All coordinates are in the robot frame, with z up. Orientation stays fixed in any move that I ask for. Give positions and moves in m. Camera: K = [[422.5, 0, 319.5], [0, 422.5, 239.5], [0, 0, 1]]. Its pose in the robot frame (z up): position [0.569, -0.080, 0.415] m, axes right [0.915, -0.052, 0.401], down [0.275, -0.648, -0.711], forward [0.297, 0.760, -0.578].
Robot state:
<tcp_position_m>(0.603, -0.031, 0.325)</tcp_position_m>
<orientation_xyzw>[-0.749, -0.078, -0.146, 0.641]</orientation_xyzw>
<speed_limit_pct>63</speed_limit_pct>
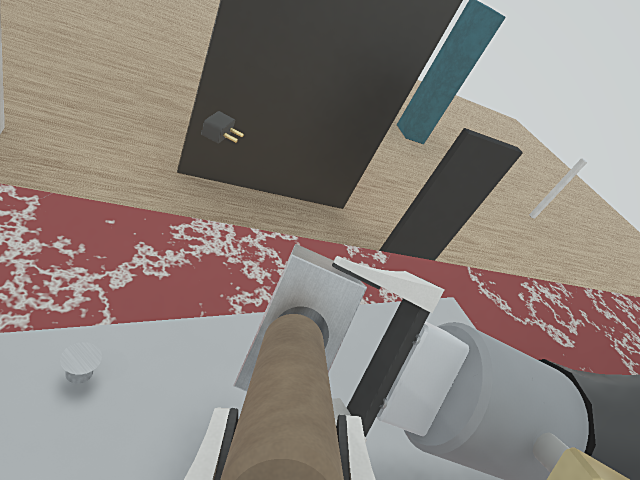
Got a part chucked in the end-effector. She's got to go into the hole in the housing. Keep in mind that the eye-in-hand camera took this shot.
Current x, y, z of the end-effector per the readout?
(0.603, -0.031, 0.325)

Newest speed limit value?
63%
